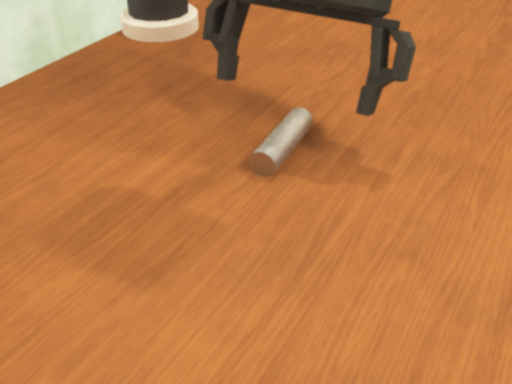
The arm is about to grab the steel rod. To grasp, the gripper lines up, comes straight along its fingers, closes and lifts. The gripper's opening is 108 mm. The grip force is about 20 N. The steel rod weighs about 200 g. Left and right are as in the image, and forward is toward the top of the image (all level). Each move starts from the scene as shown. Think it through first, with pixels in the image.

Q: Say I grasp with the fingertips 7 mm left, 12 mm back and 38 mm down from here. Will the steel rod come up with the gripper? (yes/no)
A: Open fingertips: (223, 129) and (347, 165)
Their height above the table: 7 mm
Way in: clear.
The fingers overlap it by 17 mm from their tips.
Width at the pads: 21 mm
Once gripped, the pads press on it head-on.
Weight: about 200 g
Center of mass: (282, 140)
The pads can hold that.
Answer: yes

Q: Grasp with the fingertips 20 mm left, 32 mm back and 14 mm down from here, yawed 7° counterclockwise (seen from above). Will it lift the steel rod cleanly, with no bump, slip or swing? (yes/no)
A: Open fingertips: (199, 119) and (338, 147)
Their height above the table: 31 mm
Way in: clear.
Between the pads: nothing. They close 8 mm short of it.
Answer: no

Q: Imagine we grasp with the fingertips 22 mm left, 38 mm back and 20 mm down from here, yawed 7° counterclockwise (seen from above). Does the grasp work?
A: Open fingertips: (196, 131) and (335, 160)
Their height above the table: 25 mm
Way in: clear.
Between the pads: nothing. They close 1 mm short of it.
Answer: No

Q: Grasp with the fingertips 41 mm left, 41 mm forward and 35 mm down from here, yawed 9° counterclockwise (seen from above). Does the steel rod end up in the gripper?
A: Open fingertips: (183, 101) and (301, 122)
Their height above the table: 10 mm
Way in: a finger hits the steel rod at (303, 109).
Answer: No.
